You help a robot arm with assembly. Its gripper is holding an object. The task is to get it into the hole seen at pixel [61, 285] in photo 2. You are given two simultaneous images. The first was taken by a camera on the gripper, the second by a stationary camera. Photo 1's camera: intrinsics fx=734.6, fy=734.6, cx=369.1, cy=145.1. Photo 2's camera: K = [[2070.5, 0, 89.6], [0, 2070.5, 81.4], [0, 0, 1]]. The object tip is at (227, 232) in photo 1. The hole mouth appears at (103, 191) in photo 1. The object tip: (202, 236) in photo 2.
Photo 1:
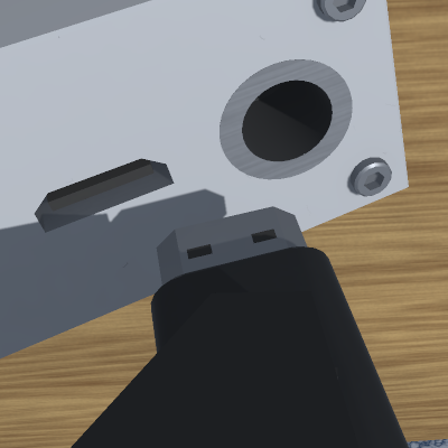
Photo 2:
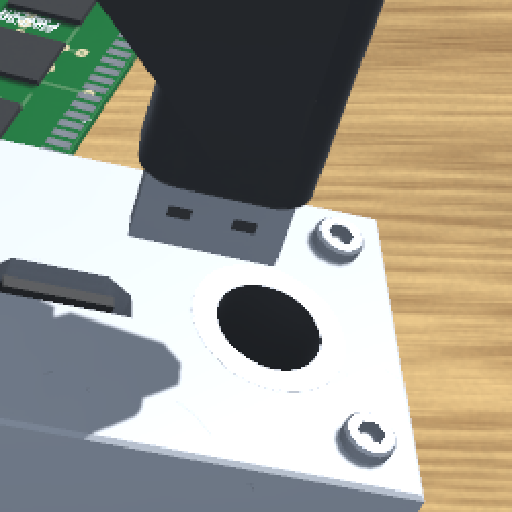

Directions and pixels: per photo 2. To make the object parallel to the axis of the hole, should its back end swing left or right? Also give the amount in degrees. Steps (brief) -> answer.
Tip at (202, 236)
10 mm back along its center line: (227, 158)
If it were straight, that would be at (238, 163)
The difference has a component of 12.0 px left
At about 11.04 px/mm, that's 12.0 / 11.04 = 1.1 mm
Its back end leans asin(1.1 / 10) = 6° that way, so its tip points right
So: Right, 6°
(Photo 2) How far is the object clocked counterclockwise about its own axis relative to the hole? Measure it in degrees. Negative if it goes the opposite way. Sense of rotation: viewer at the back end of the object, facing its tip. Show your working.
Across its tip, its midline runs from (129, 221) to (274, 252)
Matched to the hole, that would run from (129, 227) to (274, 246)
So it's rolled about 7° clockwise
So: -7
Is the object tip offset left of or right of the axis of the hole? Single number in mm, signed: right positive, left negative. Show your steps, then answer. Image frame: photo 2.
Tip at (202, 236), hole at (61, 285)
Gap along the axis ≈ 11.7 mm
Pushed straight in, it lands at (162, 317)
Its miss has a component of 104.7 px right
Scale that way ≈ 10.31 px/mm
Offset = 104.7 / 10.31 = 10.2 mm
So: 10.2
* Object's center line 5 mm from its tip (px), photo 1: (236, 265)
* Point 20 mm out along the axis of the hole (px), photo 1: (139, 325)
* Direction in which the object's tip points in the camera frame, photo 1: [-0.32, -0.55, 0.77]
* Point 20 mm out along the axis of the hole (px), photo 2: (125, 141)
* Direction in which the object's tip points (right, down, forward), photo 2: [-0.20, 0.76, 0.62]
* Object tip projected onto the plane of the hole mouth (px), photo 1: (198, 167)
